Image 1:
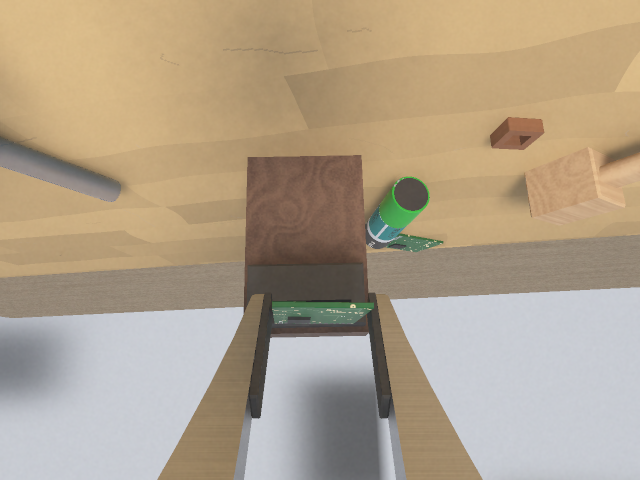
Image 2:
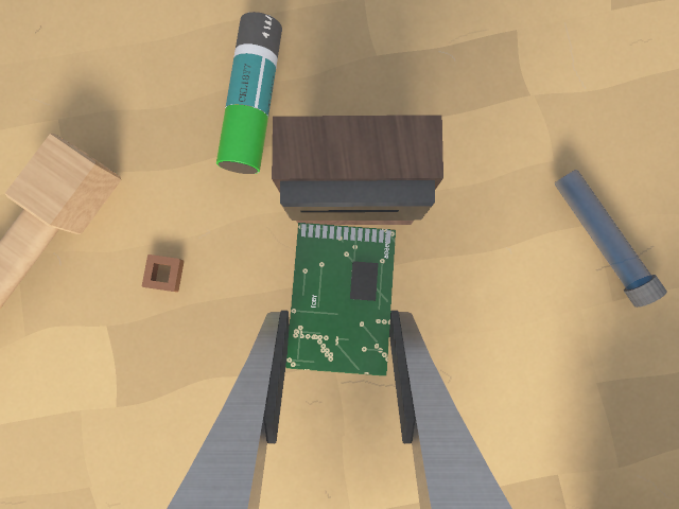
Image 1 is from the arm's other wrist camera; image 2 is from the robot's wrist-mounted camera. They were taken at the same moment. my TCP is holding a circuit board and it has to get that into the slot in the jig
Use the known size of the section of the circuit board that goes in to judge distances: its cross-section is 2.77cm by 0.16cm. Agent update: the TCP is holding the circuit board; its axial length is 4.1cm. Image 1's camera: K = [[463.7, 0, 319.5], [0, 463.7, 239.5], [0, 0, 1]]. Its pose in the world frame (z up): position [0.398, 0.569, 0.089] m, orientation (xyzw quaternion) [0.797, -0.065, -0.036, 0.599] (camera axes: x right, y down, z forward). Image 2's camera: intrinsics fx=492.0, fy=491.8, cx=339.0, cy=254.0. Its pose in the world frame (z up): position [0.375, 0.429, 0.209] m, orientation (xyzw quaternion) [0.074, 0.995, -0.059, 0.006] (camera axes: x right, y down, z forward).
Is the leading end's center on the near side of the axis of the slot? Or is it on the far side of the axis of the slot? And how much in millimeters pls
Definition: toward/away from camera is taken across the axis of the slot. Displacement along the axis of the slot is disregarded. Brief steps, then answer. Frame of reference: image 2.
Leading end at (347, 226), slot at (349, 211)
Gap along the axis ≈ 5.8 mm
Pushed straight in, it lands at (347, 206)
Its miss has a component of 4.9 px to the near side
Scale that way ≈ 0.71 px/mm
Offset = 4.9 / 0.71 = 6.9 mm
Answer: near side, 6.9 mm

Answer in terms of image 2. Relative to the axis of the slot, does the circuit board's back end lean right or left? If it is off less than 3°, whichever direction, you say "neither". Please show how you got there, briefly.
Leading end at (347, 226)
30 mm back along its center line: (339, 332)
If it were straight, that would be at (347, 333)
The difference has a component of 8.2 px left
At about 3.6 px/mm, that's 8.2 / 3.6 = 2.3 mm
Its back end leans asin(2.3 / 30) = 4° that way, so its leading end points right
Answer: left
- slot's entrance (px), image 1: (311, 304)
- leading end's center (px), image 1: (313, 321)
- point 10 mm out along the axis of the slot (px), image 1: (311, 300)
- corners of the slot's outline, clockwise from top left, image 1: (272, 301), (351, 299), (351, 308), (272, 310)
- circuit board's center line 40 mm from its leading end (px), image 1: (323, 305)
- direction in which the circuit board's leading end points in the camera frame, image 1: [-0.08, 0.28, 0.96]
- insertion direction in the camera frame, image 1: [0.00, 0.28, 0.96]
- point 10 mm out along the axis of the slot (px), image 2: (349, 244)
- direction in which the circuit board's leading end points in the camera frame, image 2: [0.08, -0.99, 0.11]
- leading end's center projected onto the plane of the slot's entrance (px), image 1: (314, 323)

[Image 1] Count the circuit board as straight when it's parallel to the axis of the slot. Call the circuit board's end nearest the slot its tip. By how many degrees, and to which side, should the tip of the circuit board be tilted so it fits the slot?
4° to the right

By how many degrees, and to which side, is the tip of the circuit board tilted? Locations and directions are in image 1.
4° to the left
